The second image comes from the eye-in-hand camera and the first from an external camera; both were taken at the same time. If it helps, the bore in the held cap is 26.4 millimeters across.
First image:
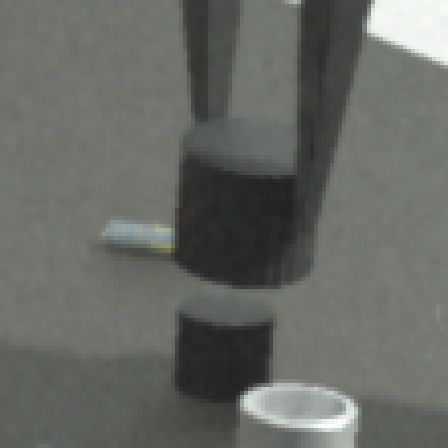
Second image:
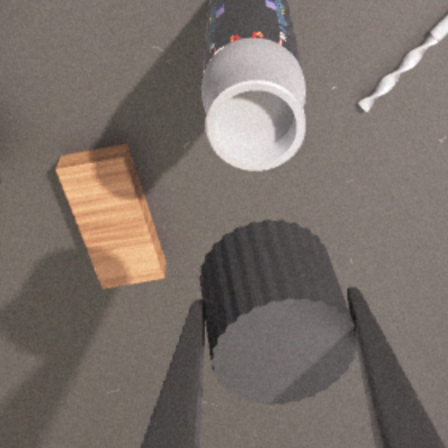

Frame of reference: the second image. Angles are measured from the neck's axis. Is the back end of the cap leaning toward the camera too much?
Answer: No
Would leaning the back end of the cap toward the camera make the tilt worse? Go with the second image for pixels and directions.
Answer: No
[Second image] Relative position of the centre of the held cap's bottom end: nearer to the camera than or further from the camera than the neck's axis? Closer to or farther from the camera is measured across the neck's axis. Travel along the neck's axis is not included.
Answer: further
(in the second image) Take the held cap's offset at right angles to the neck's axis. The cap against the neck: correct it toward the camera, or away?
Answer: toward the camera
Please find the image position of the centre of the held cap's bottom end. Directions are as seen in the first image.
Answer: (242, 258)
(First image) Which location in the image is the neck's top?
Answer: (299, 404)
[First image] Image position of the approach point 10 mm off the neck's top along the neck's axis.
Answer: (302, 362)
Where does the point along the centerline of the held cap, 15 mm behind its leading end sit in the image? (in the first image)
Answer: (249, 194)
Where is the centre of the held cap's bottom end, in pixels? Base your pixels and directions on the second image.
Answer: (265, 272)
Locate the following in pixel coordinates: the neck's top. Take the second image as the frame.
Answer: (255, 128)
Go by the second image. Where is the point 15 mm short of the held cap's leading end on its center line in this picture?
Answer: (276, 317)
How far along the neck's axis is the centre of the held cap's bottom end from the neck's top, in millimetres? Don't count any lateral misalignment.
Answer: 36.6 mm
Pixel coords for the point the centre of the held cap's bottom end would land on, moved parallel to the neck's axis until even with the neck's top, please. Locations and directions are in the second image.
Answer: (260, 190)
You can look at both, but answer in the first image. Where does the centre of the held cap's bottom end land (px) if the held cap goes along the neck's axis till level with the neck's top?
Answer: (231, 418)
